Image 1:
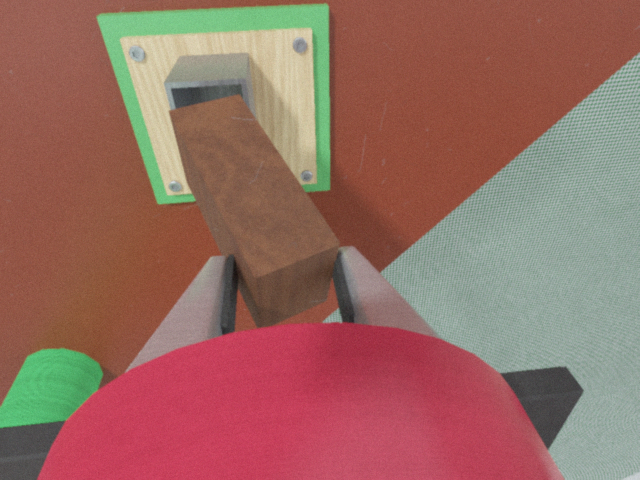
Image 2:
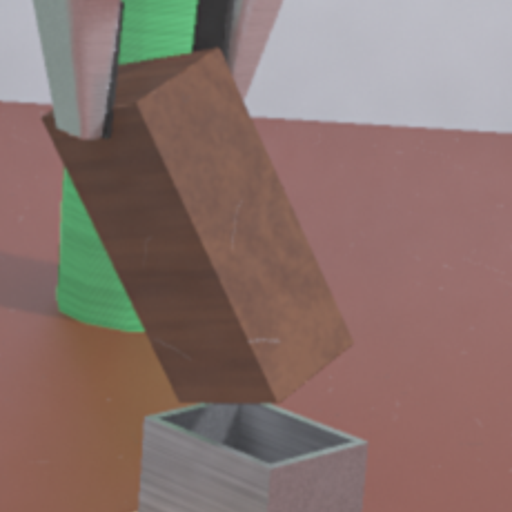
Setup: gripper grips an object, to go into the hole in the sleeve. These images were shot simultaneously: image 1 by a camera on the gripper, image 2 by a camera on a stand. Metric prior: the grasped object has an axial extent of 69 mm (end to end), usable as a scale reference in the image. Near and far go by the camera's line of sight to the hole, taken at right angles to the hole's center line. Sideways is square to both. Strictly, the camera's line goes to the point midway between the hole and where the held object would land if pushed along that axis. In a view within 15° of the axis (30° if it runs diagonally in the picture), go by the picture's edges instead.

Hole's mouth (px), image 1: (214, 130)
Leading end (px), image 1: (211, 140)
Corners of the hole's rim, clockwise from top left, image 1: (170, 88), (241, 84), (253, 167), (191, 172)
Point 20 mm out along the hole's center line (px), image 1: (210, 153)
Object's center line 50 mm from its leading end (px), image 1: (269, 242)
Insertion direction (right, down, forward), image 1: [-0.12, -0.62, 0.77]
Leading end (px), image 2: (266, 374)
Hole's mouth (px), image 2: (255, 429)
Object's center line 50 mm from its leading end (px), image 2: (167, 164)
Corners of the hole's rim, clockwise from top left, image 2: (157, 417), (242, 397), (355, 441), (270, 464)
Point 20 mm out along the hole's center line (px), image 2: (262, 339)
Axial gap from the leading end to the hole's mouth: 13 mm
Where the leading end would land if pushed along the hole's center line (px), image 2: (261, 431)
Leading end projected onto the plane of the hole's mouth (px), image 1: (214, 126)
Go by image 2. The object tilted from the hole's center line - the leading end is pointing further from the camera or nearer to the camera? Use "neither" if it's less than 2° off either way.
Further
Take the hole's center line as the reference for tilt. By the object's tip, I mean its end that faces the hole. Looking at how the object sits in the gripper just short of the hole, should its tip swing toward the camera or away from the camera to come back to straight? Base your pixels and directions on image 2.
Its tip should swing 4° toward the camera.
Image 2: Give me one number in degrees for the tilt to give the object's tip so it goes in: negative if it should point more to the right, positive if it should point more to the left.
+28°
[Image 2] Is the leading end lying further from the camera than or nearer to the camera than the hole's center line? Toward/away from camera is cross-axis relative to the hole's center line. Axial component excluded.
Nearer
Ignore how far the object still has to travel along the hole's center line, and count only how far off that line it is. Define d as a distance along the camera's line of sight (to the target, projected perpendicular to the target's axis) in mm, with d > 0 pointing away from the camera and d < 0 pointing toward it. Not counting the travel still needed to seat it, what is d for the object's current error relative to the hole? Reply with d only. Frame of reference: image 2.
-1
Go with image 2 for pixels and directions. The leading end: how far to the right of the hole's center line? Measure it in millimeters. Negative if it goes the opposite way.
1
